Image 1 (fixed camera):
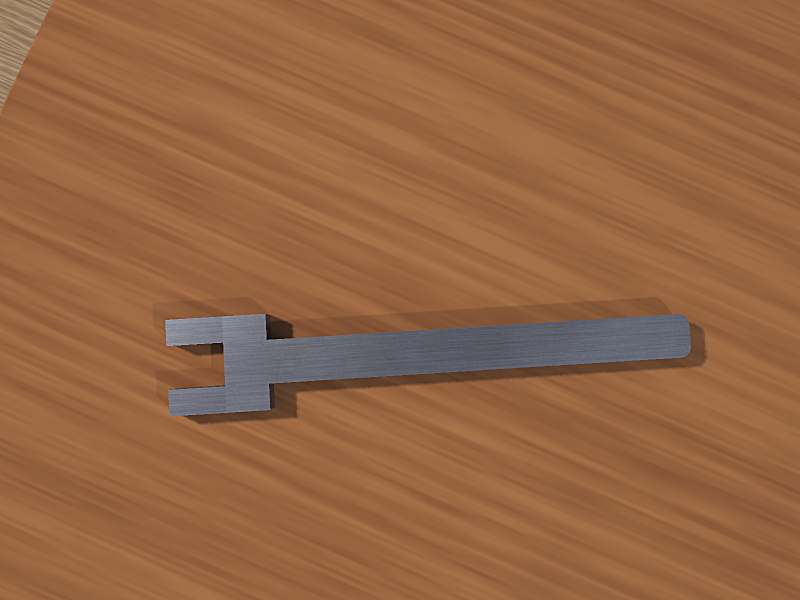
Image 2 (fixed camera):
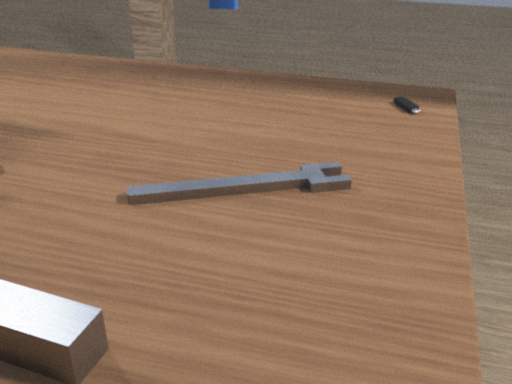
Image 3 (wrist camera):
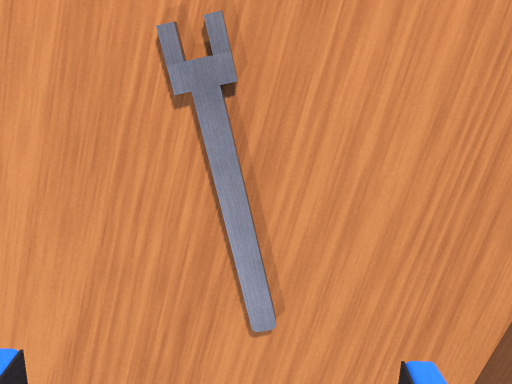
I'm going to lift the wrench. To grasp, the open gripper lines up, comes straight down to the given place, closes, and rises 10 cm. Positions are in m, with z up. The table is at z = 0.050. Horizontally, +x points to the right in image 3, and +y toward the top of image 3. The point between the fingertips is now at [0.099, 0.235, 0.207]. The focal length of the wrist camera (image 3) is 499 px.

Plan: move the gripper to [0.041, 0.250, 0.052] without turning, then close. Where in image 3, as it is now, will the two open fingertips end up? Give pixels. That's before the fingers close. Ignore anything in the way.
[44, 167] and [220, 172]

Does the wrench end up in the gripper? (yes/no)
no

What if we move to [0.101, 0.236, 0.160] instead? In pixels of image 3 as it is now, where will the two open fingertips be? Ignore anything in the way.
[91, 286] and [367, 294]

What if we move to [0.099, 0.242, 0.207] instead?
[23, 354] and [399, 366]

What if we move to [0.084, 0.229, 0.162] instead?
[43, 307] and [318, 316]

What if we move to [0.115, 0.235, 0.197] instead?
[98, 352] and [443, 363]

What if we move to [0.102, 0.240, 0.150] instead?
[101, 262] and [365, 270]
